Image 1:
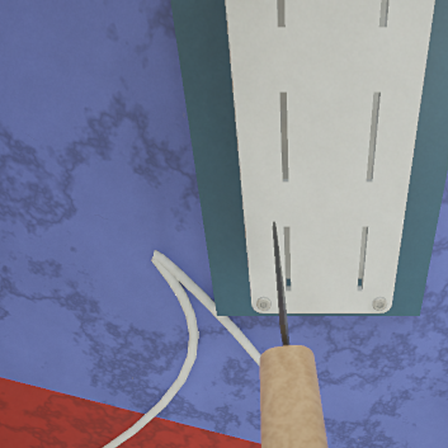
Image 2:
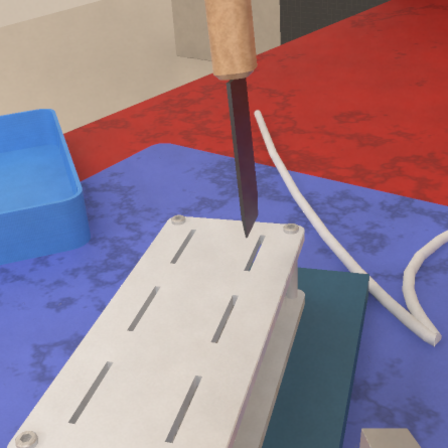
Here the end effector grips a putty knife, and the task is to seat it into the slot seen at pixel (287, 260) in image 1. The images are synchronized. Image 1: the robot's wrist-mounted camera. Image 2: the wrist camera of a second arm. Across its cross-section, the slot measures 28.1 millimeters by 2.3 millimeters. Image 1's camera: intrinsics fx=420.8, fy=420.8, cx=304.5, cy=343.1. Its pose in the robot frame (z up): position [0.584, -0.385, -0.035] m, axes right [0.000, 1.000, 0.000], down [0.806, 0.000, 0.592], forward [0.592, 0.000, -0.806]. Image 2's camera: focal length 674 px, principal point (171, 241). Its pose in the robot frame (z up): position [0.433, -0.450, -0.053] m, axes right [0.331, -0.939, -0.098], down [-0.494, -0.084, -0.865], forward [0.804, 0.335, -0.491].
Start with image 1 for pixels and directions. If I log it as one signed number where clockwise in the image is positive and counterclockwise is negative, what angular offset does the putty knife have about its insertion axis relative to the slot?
-4°
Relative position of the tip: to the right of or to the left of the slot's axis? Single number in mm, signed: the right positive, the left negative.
-3.9
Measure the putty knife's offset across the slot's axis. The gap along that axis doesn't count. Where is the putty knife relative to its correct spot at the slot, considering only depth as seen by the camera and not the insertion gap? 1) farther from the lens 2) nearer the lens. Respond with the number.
2
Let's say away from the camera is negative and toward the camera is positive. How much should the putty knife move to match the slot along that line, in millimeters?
-11.9 mm
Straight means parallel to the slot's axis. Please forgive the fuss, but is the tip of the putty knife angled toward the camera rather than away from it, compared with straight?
Yes
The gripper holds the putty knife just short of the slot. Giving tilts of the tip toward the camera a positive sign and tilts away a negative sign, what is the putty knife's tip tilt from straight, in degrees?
+7°
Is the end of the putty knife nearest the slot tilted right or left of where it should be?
left
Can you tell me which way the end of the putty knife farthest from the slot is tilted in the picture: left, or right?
Right
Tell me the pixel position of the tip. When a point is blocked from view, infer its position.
(278, 251)
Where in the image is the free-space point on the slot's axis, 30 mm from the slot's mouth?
(284, 298)
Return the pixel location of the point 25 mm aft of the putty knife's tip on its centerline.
(281, 294)
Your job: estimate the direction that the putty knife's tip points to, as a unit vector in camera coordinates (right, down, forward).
[-0.09, -0.69, 0.72]
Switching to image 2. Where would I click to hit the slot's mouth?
(255, 252)
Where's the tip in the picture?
(252, 226)
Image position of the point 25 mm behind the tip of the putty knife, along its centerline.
(245, 160)
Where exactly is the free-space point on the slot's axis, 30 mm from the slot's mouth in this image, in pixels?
(252, 184)
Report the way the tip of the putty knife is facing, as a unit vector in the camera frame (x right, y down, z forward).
[0.14, 0.93, 0.35]
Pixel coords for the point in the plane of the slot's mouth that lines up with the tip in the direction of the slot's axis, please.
(254, 269)
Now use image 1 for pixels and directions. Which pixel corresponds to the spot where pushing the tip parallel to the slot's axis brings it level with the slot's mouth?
(280, 231)
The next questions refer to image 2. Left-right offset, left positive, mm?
0.8 mm
